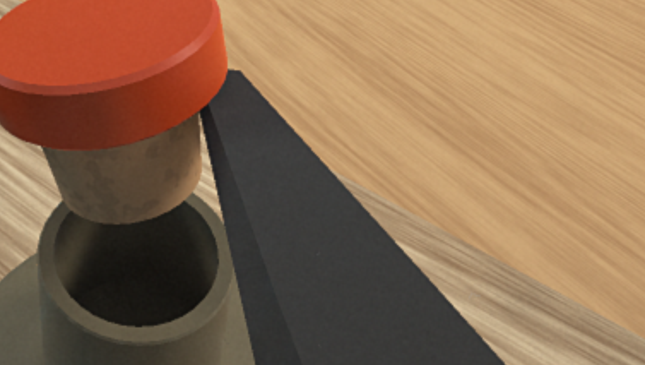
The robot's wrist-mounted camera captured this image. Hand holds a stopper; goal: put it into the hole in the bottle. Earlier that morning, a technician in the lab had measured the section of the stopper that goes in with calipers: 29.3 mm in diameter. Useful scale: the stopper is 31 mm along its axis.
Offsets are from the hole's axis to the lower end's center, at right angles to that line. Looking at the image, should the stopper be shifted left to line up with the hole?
No
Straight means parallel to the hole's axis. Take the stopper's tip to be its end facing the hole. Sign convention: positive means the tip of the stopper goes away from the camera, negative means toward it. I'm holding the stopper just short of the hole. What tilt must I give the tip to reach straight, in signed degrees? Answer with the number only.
10
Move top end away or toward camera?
toward
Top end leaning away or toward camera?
away
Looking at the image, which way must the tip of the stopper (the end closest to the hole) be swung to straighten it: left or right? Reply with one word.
left
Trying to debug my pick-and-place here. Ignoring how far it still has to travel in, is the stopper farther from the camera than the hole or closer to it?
Farther
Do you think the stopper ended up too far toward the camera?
No
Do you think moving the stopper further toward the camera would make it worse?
No
